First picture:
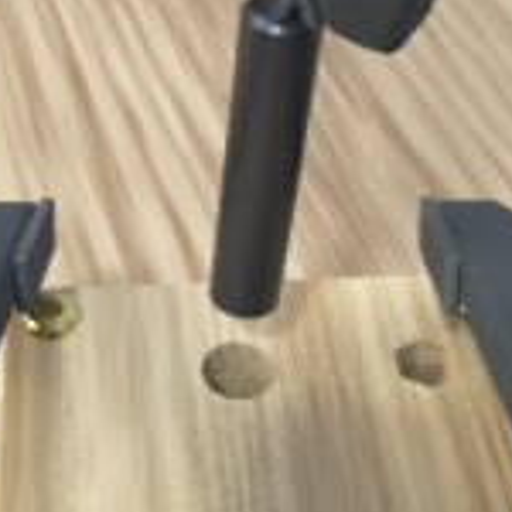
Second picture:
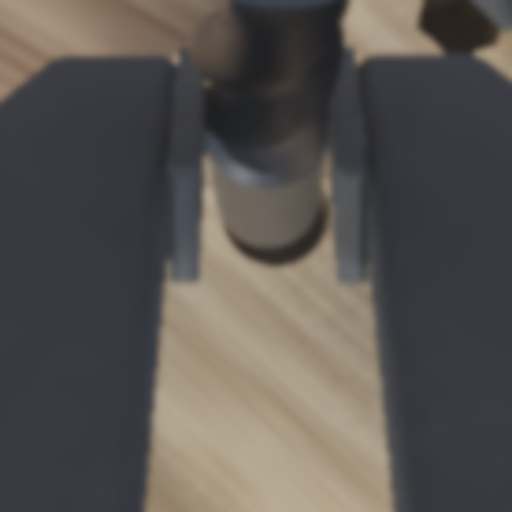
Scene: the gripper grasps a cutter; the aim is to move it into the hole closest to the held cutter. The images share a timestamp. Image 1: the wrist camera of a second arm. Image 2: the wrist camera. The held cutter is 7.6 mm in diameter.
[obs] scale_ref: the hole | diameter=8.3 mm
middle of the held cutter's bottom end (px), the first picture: (243, 298)
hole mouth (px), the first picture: (238, 370)
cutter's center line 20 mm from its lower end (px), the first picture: (264, 148)
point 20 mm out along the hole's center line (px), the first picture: (250, 239)
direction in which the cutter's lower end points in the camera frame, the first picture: [-0.07, 0.77, 0.63]
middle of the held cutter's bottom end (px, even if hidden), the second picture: (267, 196)
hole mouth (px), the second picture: (275, 212)
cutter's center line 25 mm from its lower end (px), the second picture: (267, 148)
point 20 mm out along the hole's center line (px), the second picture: (276, 195)
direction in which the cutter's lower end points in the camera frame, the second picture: [0.05, 0.18, 0.98]
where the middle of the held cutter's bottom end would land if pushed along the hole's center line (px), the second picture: (267, 205)
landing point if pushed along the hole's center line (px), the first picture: (237, 364)
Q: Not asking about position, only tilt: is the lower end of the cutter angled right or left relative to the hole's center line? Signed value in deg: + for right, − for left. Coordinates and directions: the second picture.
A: 0
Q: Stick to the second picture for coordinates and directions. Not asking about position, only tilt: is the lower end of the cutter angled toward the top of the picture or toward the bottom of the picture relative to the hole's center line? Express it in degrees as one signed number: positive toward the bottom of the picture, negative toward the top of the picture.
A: 3
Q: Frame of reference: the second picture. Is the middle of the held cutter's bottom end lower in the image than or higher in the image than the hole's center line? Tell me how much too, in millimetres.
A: higher, 0.6 mm
